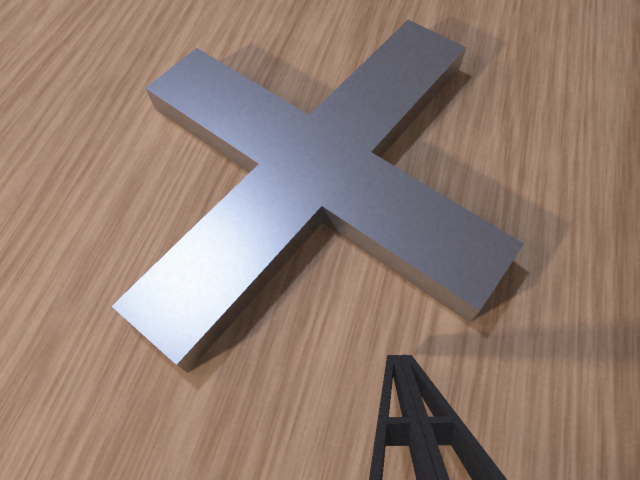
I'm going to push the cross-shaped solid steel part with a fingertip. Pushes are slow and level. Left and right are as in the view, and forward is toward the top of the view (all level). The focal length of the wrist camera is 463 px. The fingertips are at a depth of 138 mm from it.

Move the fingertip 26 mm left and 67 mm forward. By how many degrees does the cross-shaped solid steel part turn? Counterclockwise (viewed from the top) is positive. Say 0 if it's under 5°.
0

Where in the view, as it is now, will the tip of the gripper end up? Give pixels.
(313, 176)
